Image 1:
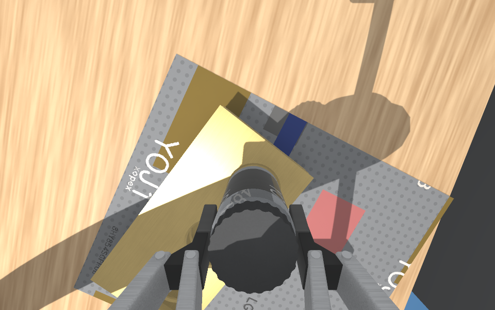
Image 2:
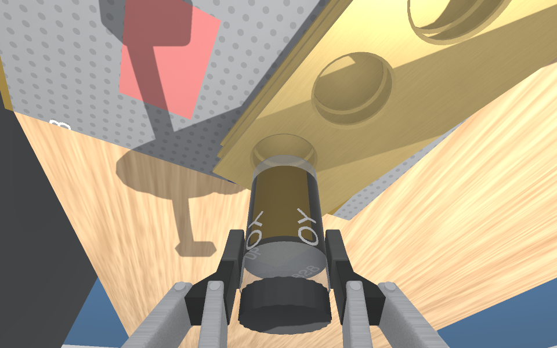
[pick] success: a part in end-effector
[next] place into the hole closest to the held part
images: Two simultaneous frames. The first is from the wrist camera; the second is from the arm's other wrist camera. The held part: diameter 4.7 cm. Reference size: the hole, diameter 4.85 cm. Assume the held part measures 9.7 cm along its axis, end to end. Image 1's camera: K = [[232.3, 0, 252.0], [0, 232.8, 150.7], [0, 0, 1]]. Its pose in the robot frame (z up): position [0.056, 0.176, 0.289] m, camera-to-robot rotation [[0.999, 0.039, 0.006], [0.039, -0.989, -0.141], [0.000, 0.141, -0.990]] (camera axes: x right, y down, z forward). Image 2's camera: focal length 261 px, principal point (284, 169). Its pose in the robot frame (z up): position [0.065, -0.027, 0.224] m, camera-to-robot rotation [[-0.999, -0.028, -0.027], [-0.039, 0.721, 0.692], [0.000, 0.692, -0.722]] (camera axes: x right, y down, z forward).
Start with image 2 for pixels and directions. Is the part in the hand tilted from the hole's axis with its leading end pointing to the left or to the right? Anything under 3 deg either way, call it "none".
none
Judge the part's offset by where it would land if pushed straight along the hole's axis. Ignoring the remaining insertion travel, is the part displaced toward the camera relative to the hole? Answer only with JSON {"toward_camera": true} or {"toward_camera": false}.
{"toward_camera": false}
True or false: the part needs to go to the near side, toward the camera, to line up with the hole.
True
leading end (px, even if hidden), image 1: (252, 191)
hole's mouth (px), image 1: (253, 189)
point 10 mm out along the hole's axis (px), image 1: (253, 193)
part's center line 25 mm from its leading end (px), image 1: (253, 200)
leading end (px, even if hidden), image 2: (284, 176)
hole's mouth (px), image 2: (283, 161)
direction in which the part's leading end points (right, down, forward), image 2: [0.00, -0.69, 0.72]
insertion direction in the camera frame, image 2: [0.00, -0.69, 0.72]
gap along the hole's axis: 13.9 mm
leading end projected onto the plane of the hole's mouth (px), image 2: (284, 164)
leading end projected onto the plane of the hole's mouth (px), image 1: (252, 186)
